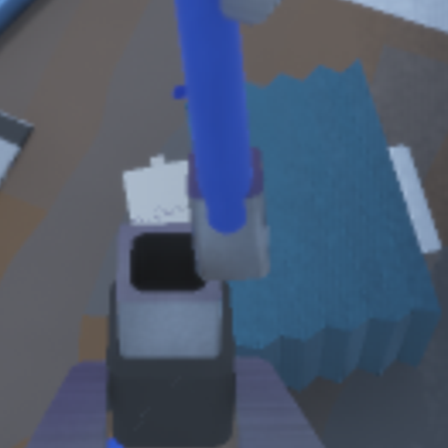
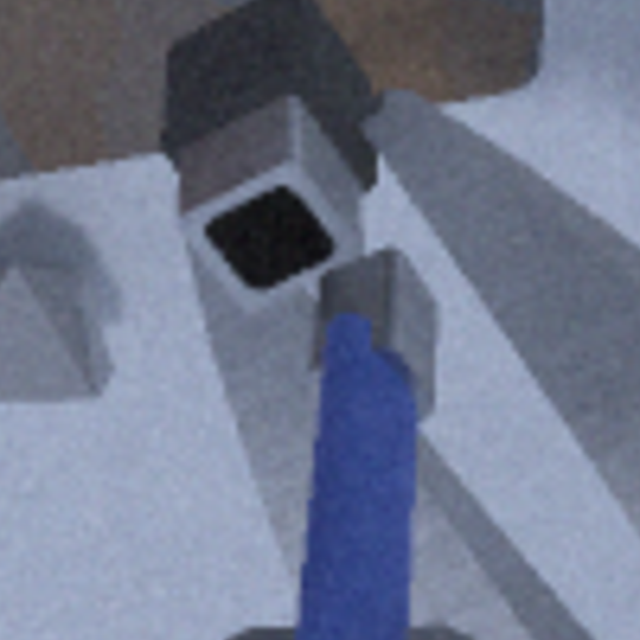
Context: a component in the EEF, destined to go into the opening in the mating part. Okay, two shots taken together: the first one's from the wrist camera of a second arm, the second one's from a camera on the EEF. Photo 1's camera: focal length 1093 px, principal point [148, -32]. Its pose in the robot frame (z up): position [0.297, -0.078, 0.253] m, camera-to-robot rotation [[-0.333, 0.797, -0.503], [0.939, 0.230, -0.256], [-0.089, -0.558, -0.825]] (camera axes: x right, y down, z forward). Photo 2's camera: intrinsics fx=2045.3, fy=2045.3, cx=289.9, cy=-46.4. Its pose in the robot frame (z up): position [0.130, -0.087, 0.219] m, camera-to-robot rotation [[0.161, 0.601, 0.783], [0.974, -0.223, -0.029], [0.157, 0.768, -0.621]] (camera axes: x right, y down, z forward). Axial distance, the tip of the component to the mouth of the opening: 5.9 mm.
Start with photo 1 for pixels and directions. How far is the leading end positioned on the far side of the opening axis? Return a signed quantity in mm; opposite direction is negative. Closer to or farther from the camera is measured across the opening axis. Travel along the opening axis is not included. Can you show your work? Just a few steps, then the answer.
Photo 1: leading end at [233, 253], opening at [168, 261]
Photo 2: leading end at [378, 291], opening at [270, 239]
Let g be the gap along the axis, d the offset away from photo 1's camera, and s the offset to the right in photo 1
s ≈ 6.6 mm
In photo 1 it looks 0.6 mm out along the axis: 0.66 g + 0.75 d - 0.03 s = 0.6
In photo 2 it looks 3.8 mm out along the axis: 0.62 g - 0.68 d - 0.39 s = 3.8
Solving: g = 5.8 mm, d = -4.1 mm
So: -4.1

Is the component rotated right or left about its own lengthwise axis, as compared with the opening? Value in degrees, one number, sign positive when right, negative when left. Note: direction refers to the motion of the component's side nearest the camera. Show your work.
Across its leading end, its midline runs from [197, 255] to [269, 252]
Matched to the opening, that would run from [197, 256] to [269, 251]
So it's rolled about 2° left
So: -2

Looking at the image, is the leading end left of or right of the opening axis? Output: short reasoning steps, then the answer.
Leading end at [233, 253], opening at [168, 261]
Gap along the axis ≈ 5.9 mm
Pushed straight in, it lands at [232, 293]
Its miss has a component of 63.9 px right
Scale that way ≈ 9.63 px/mm
Offset = 63.9 / 9.63 = 6.6 mm
So: right

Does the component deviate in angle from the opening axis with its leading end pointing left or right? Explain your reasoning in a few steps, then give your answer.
Leading end at [233, 253]
20 mm back along its center line: [216, 95]
If it were straight, that would be at [236, 100]
The difference has a component of 20.3 px left
At about 11.21 px/mm, that's 20.3 / 11.21 = 1.8 mm
Its tail end leans asin(1.8 / 20) = 5° that way, so its leading end points right
So: right

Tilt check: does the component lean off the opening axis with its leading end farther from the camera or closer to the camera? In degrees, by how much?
2 degrees closer

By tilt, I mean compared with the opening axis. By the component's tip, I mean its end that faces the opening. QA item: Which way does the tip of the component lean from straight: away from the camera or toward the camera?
The tip leans 2° toward the camera.
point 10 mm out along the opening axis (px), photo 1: [166, 193]
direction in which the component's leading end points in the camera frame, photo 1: [0.12, 0.85, 0.52]
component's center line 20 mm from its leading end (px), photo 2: [363, 494]
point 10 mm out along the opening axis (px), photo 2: [271, 327]
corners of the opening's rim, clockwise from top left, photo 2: [196, 225], [288, 179], [344, 253], [253, 297]
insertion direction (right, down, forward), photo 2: [-0.01, -0.50, 0.86]
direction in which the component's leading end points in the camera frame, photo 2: [0.08, -0.51, 0.85]
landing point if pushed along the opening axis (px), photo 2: [374, 241]

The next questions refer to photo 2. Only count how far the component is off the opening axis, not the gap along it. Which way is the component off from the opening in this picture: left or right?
right

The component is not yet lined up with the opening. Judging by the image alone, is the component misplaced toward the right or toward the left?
Toward the right
